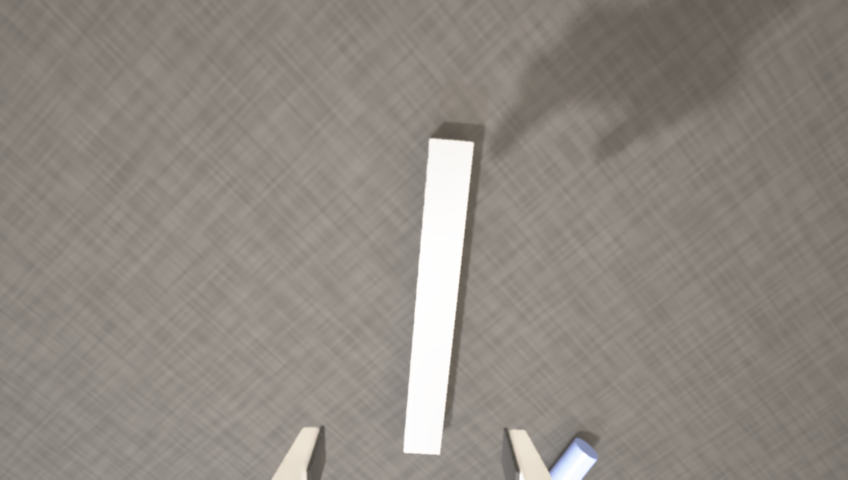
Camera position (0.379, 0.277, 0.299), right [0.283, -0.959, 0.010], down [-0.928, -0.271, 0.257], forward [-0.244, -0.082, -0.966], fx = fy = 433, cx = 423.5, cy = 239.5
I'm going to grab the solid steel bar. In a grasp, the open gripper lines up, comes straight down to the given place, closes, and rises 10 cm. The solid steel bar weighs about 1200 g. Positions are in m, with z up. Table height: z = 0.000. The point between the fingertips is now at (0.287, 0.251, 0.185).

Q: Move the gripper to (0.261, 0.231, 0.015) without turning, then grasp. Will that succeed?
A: Yes

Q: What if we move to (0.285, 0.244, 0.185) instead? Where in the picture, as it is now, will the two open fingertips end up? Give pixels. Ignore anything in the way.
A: (347, 451) and (522, 453)

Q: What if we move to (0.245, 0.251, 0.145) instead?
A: (322, 456) and (452, 457)
